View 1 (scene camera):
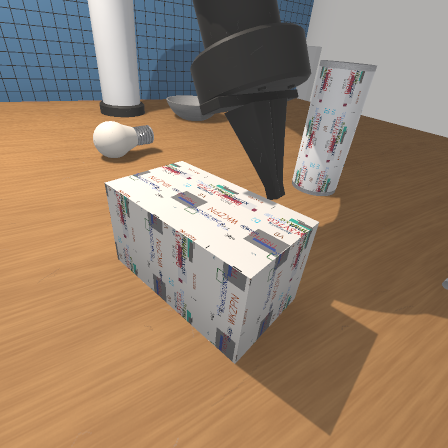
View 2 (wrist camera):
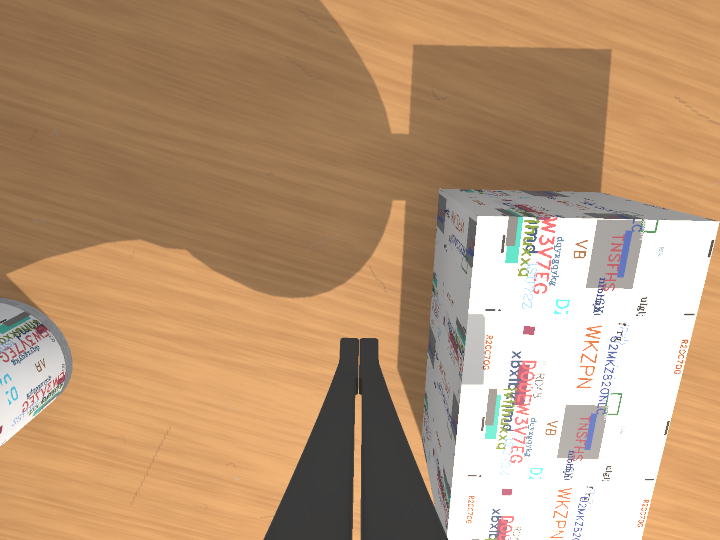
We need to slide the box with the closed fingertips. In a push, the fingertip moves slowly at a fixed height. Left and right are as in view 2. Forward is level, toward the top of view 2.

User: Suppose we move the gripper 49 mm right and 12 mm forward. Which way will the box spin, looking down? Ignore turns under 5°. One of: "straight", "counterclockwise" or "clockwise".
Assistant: clockwise

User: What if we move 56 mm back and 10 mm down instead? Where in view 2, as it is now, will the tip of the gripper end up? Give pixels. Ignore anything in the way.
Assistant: [360, 471]

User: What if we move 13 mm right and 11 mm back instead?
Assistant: [398, 378]

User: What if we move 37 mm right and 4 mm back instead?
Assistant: [476, 358]
